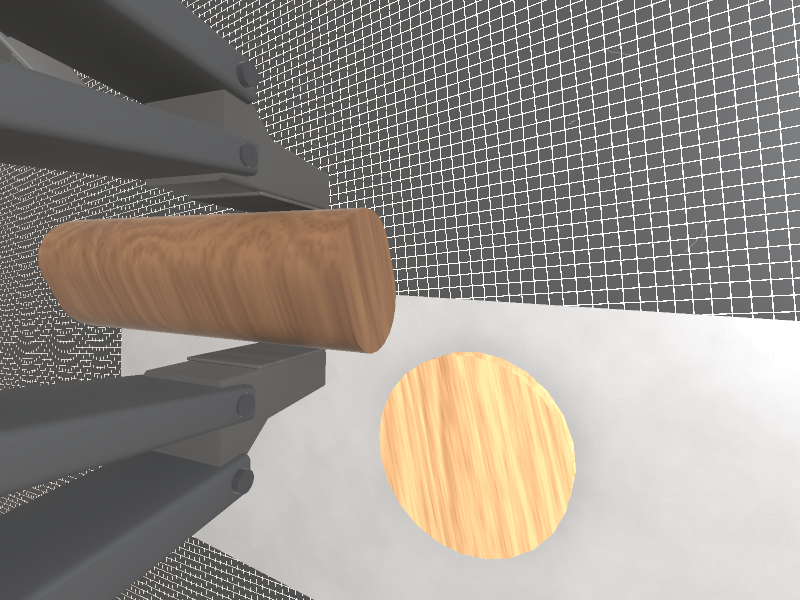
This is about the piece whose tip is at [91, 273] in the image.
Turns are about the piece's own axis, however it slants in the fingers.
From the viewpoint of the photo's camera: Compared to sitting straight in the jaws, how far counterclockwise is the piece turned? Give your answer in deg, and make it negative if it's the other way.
27.3
